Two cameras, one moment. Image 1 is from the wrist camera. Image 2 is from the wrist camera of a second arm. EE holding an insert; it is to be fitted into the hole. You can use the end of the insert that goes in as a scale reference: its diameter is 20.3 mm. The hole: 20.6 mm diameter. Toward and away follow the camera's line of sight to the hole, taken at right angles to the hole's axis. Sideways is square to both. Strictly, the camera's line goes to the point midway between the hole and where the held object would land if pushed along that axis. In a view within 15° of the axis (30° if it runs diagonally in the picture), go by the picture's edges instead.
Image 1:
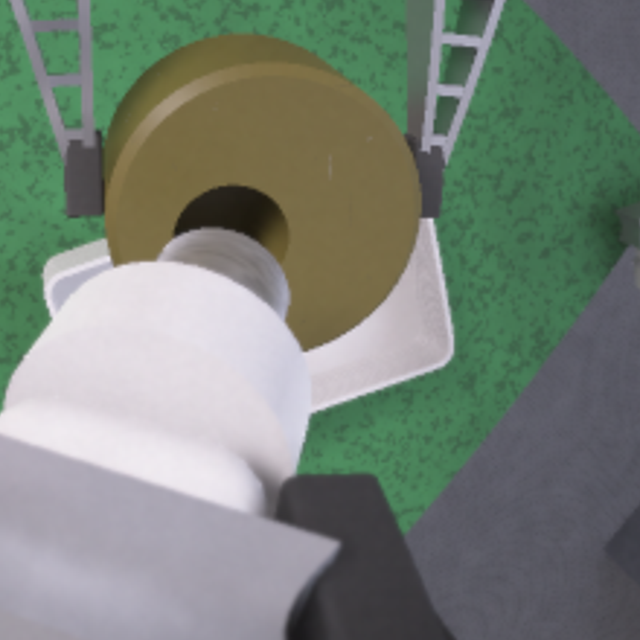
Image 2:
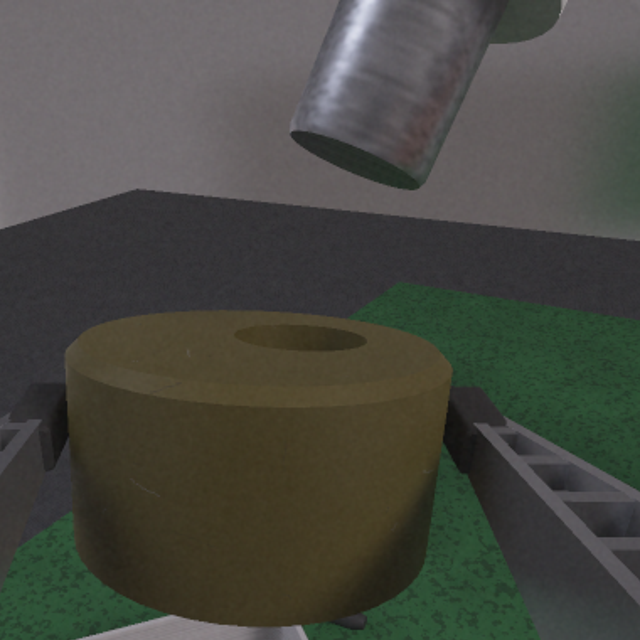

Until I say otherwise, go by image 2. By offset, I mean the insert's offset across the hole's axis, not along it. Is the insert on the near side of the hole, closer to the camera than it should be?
Yes

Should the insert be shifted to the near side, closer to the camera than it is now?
No

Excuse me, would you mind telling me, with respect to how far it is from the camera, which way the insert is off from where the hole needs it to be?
Too near the camera

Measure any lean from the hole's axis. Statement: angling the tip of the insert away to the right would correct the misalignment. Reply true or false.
true

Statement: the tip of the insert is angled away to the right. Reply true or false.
false

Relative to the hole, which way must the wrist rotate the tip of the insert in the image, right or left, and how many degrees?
Right, 20 degrees

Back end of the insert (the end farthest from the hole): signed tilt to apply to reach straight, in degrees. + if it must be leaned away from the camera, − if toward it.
-7°

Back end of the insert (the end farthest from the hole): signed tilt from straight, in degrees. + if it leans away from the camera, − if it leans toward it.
7°

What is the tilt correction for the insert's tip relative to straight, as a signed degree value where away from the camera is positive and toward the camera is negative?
+7°

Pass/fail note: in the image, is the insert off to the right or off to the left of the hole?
Off to the right

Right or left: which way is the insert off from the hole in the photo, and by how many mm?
Right, 6 mm
